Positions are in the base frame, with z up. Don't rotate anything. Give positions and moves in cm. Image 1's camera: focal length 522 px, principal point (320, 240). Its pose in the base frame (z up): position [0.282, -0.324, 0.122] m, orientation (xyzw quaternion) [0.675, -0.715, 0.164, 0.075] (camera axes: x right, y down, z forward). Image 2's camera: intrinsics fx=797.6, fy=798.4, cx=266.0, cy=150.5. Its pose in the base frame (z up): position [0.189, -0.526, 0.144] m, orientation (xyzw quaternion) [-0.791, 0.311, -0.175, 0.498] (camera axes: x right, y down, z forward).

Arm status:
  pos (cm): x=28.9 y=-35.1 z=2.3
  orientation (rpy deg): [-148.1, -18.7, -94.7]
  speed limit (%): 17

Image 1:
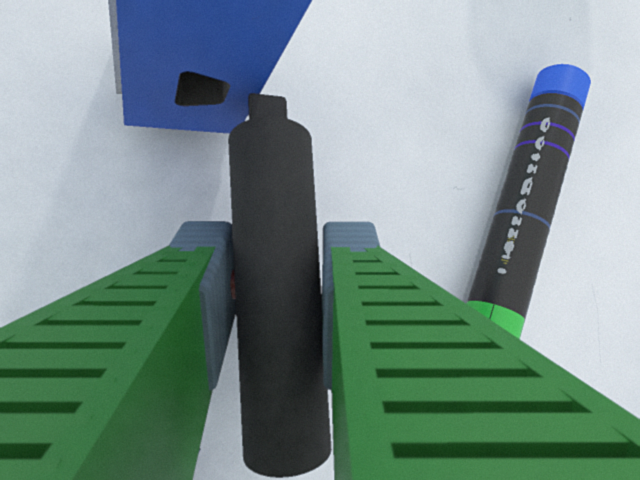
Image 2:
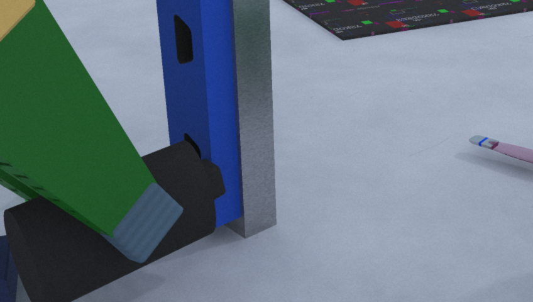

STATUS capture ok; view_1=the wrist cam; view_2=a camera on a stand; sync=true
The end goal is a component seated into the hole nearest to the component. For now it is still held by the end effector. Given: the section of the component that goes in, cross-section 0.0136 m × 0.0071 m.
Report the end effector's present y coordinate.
-35.1

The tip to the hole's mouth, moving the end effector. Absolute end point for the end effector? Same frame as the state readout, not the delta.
x=29.0 y=-33.8 z=2.5
